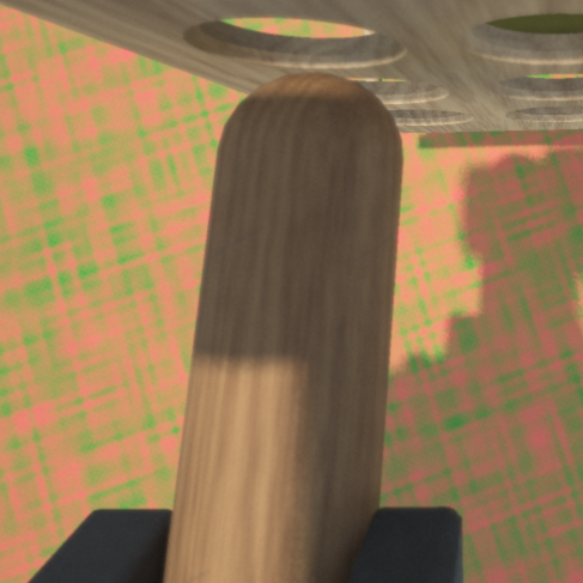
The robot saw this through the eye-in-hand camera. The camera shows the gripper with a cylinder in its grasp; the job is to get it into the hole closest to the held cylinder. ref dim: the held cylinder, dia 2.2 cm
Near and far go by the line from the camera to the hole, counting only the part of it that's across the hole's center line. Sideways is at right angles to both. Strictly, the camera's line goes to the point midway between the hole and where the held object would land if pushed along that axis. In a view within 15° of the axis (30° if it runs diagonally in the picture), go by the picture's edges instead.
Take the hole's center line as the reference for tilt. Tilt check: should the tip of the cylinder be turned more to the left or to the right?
left

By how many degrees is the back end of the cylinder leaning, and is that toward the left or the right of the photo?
4°, toward the left.

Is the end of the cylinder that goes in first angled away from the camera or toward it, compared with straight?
away

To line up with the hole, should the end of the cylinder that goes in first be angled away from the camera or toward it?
toward

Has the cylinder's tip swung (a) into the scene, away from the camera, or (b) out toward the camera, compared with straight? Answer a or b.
a

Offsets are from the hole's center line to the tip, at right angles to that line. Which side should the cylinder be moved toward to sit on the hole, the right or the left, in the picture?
left
